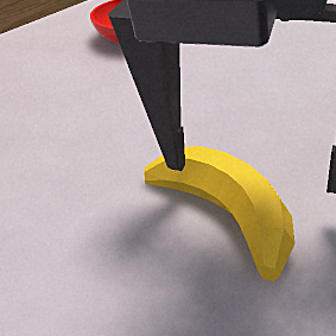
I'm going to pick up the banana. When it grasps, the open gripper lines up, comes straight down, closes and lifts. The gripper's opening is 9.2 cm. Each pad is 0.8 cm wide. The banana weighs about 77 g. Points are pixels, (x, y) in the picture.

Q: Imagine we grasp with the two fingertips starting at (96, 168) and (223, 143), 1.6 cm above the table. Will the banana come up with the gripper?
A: No.
